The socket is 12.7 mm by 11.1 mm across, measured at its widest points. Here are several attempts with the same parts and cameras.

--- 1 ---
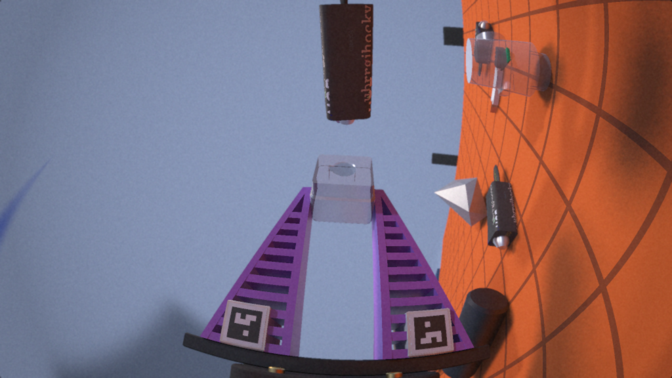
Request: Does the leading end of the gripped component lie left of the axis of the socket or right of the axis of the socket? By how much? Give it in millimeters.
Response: 0 mm
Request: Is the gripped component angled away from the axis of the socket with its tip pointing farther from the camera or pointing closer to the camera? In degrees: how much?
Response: 4° farther
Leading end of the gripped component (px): (346, 121)
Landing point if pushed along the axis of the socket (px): (344, 168)

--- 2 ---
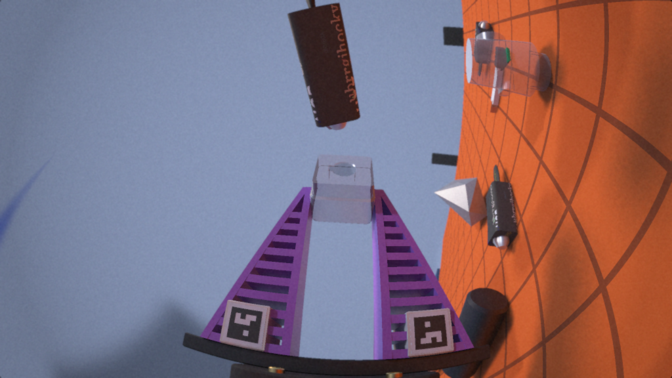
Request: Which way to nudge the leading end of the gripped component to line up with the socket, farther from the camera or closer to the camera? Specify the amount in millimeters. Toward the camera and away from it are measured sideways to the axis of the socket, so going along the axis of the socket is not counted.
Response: 3 mm farther
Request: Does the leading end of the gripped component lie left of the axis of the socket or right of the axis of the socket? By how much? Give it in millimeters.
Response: 3 mm left
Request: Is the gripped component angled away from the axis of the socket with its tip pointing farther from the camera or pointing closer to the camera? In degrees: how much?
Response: 1° farther
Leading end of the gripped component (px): (338, 126)
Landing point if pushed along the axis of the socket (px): (337, 172)

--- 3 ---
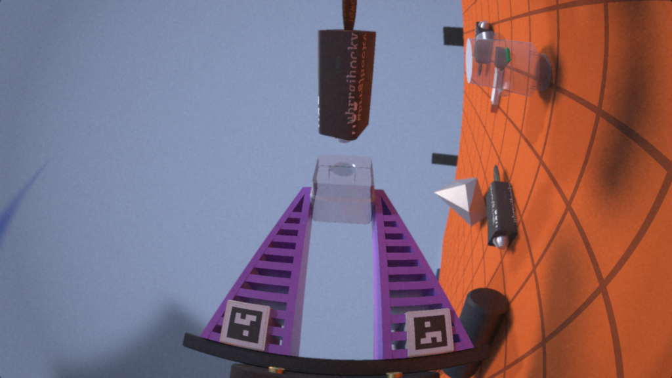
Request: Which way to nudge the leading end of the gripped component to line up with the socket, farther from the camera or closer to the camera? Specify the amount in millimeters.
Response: 3 mm closer
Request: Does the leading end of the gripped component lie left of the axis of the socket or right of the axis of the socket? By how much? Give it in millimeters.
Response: 0 mm
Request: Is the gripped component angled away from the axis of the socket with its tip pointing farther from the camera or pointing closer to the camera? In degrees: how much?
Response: 0°
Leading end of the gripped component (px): (344, 139)
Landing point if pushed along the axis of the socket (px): (343, 165)

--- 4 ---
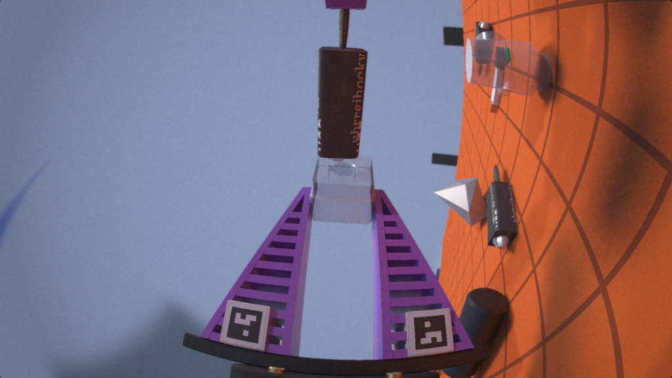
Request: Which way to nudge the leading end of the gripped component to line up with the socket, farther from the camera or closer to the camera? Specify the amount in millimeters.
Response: 2 mm farther
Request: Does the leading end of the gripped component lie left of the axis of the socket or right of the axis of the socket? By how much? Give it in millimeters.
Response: 3 mm left
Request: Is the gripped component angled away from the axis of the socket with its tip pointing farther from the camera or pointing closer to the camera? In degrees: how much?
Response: 2° closer
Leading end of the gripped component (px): (337, 158)
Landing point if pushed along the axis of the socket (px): (337, 170)

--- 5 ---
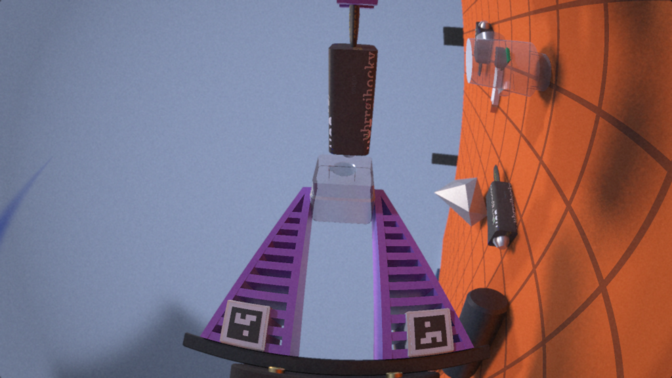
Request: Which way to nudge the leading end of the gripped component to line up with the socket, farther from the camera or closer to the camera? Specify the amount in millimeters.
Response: 0 mm
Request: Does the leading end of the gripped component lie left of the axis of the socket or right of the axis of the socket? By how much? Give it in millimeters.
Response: 2 mm right
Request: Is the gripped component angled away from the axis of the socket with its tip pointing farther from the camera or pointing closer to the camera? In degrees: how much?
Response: 1° farther
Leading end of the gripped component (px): (348, 154)
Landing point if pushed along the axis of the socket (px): (348, 168)

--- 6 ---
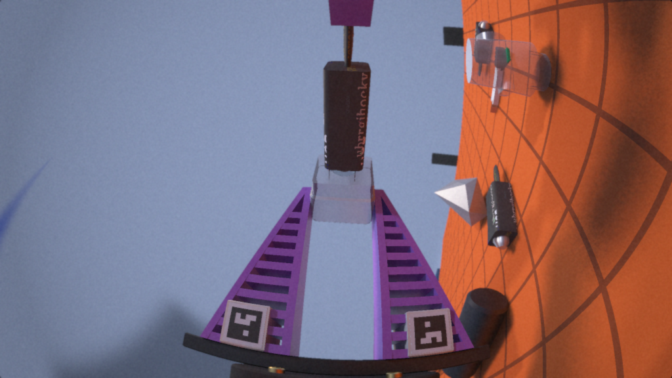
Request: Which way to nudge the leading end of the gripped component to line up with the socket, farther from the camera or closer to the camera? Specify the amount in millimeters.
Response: 0 mm
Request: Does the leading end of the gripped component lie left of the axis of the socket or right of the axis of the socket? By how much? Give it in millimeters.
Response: 0 mm
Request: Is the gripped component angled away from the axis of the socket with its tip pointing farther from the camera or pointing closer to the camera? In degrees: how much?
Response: 0°
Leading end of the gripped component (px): (344, 168)
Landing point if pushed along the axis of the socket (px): (344, 168)

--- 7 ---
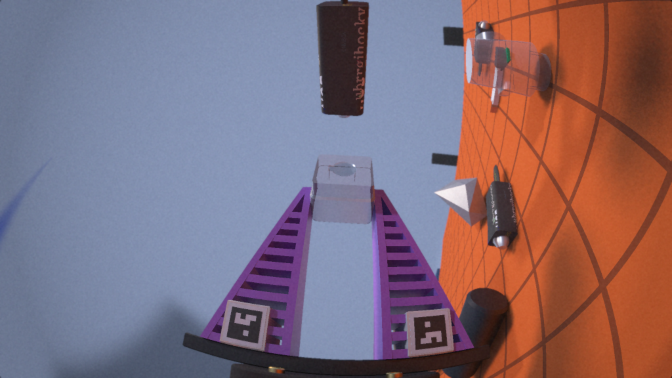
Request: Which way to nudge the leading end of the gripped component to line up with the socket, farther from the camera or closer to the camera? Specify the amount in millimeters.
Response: 6 mm closer
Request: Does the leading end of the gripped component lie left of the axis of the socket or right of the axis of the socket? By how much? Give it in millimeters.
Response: 1 mm left
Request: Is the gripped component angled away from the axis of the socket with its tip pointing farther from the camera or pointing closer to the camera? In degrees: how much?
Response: 10° farther
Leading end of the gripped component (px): (343, 114)
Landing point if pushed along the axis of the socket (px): (342, 162)

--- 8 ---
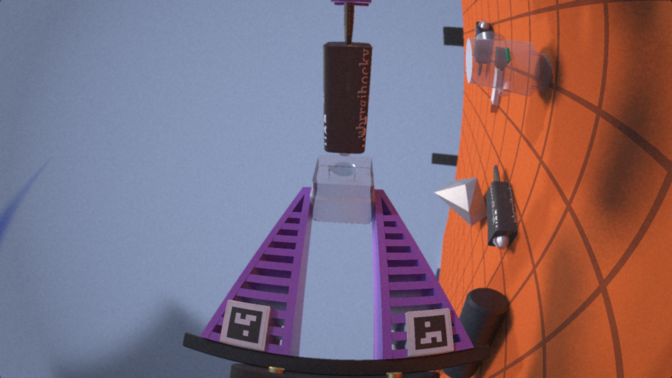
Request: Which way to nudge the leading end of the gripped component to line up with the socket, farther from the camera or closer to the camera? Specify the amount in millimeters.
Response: 0 mm
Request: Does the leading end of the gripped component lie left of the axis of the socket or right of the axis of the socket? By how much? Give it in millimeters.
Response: 0 mm
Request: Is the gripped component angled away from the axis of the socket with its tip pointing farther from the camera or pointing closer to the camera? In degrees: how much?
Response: 0°
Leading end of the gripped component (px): (344, 152)
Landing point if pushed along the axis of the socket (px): (344, 168)
